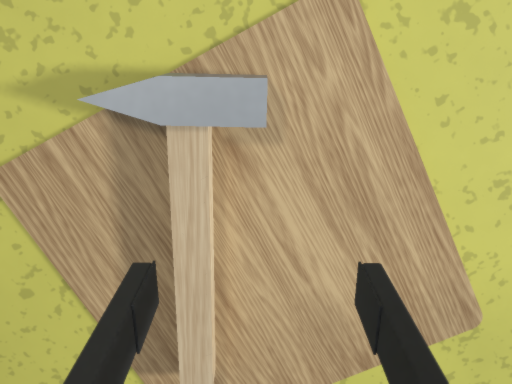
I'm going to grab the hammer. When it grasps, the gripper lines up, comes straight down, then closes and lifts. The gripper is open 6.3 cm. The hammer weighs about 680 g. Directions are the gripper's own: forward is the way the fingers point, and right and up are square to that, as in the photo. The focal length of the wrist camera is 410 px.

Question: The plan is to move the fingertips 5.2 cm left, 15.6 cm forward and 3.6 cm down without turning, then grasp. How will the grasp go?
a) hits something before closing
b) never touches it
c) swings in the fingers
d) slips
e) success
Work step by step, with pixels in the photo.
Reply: Open fingertips: [138, 206] and [227, 206]
Their height above the table: 1.2 cm
Way in: clear.
The fingers overlap it by 1.0 cm from their tips.
Width at the pads: 2.7 cm
Once gripped, the pads press on it about 5° from head-on.
Weight: about 680 g
Center of mass: [194, 120], 6.2 cm horizontally from the middle of where it's gripped
That's more twist than the pads can resist.
Answer: c
